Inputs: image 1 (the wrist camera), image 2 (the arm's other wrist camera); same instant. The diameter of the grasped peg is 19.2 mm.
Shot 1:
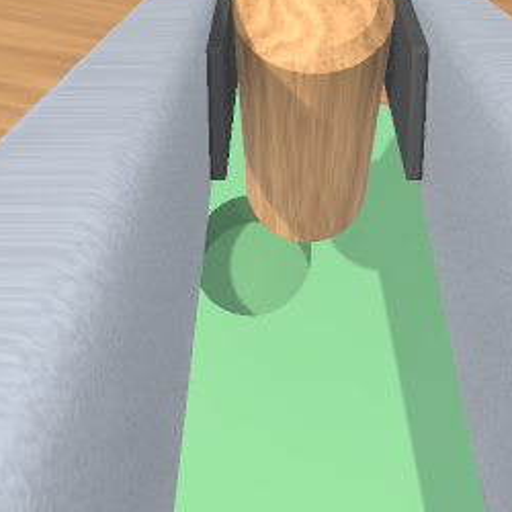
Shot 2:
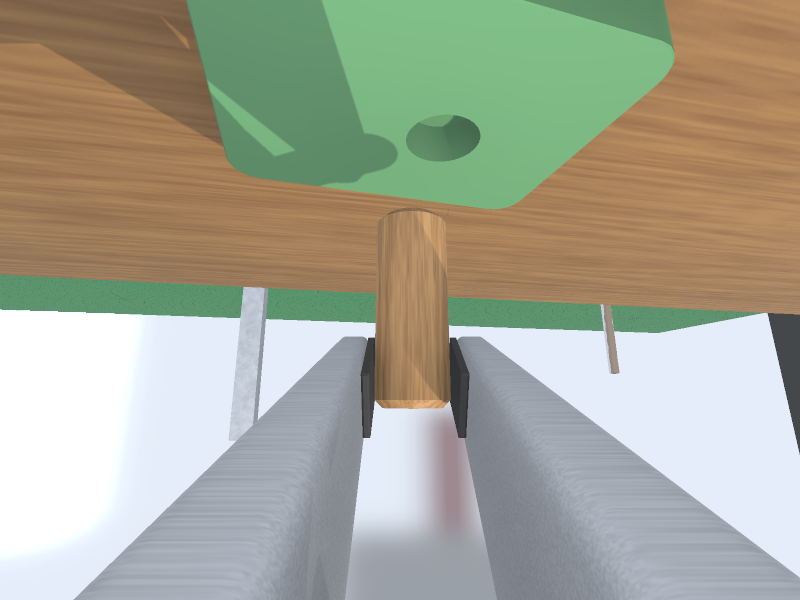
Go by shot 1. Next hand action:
Move the grasped peg 9.5 mm left. Then guide it straight in.
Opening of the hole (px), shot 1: [252, 252]
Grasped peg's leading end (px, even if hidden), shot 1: [306, 187]
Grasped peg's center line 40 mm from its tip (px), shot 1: [311, 46]
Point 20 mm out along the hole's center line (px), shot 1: [248, 205]
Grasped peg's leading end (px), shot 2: [411, 220]
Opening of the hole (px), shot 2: [442, 140]
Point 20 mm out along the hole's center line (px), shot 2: [444, 202]
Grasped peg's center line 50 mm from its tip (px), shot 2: [412, 403]
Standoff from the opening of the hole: 25.1 mm
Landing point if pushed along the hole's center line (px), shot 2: [410, 141]
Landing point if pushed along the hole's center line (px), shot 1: [303, 248]
